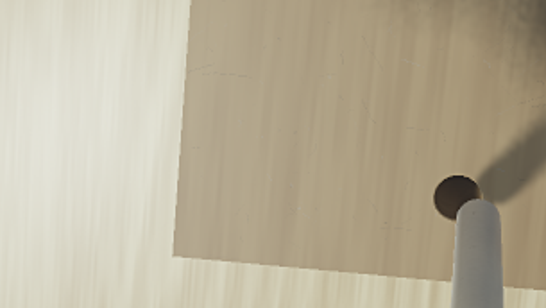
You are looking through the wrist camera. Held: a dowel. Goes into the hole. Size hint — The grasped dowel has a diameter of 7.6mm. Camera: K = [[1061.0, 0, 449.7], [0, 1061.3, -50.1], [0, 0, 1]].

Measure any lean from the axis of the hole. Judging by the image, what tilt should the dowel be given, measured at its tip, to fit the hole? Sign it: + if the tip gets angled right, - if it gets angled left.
-3°
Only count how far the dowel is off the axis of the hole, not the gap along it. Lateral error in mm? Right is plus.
3.2 mm
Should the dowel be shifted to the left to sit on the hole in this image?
Yes
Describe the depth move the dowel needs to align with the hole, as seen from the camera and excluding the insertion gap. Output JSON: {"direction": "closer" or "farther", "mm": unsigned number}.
{"direction": "closer", "mm": 0.8}
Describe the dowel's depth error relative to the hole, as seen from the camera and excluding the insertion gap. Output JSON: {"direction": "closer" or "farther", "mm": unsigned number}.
{"direction": "farther", "mm": 0.8}
